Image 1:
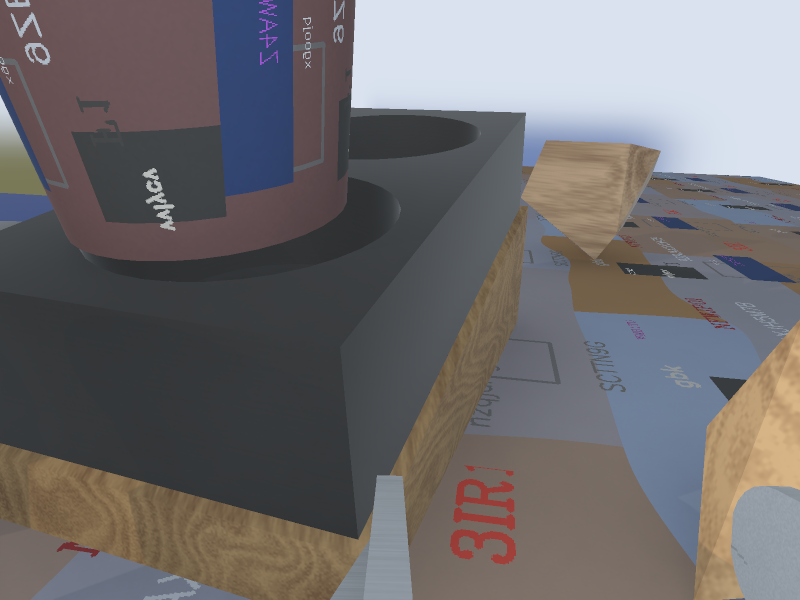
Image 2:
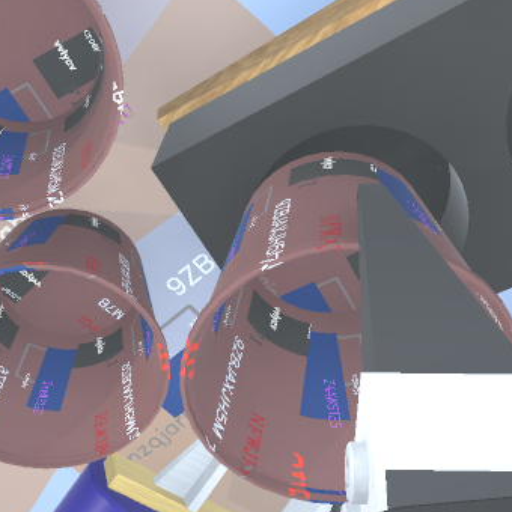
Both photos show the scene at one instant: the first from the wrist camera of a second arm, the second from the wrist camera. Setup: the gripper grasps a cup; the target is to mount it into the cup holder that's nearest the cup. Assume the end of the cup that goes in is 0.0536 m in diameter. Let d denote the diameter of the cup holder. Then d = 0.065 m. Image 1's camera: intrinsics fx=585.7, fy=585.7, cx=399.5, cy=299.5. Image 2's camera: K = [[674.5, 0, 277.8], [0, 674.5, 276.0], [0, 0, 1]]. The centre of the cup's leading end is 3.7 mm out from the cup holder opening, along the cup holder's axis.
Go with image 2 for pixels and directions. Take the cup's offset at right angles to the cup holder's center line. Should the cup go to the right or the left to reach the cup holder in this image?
The right

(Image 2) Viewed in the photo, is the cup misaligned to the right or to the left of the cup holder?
Left
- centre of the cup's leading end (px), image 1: (213, 206)
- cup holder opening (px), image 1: (247, 214)
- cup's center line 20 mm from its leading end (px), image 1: (194, 103)
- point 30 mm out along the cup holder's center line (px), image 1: (223, 62)
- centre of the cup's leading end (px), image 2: (333, 238)
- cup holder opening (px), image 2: (357, 231)
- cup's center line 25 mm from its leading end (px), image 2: (338, 285)
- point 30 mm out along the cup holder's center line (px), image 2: (367, 287)
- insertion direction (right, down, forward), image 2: [0.01, -0.53, 0.84]
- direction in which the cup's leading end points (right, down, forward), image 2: [0.01, -0.53, 0.84]
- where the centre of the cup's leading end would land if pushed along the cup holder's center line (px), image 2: (332, 232)
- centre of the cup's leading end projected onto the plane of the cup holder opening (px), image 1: (217, 223)
